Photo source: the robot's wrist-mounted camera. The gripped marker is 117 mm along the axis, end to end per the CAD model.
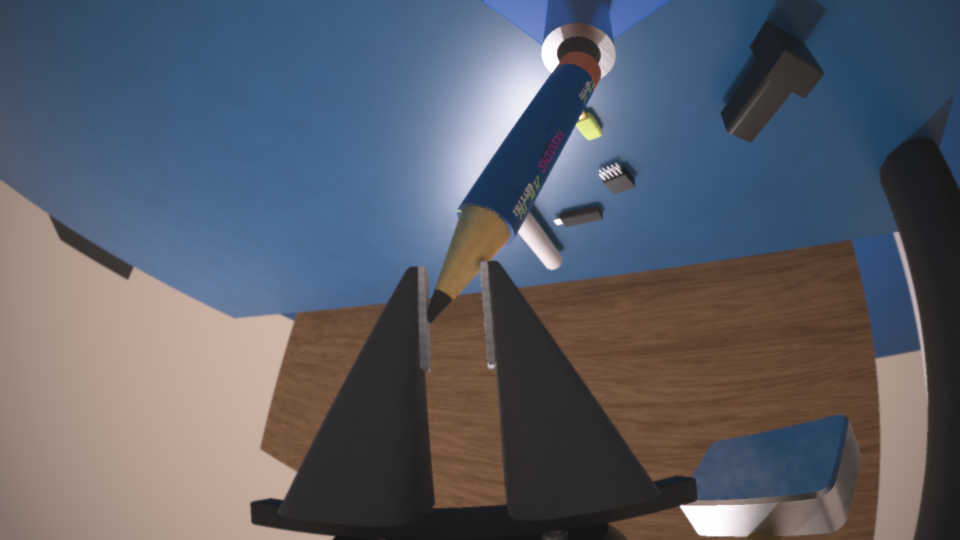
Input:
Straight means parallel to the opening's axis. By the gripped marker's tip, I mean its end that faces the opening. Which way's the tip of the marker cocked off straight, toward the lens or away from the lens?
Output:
Away
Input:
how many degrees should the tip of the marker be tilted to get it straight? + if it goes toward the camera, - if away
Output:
+4°
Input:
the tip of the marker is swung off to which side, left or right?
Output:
right
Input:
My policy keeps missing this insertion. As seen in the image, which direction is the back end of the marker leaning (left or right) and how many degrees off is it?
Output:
Left, 17 degrees
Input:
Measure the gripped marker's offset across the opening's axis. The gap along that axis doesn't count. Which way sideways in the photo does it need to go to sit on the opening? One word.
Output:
left
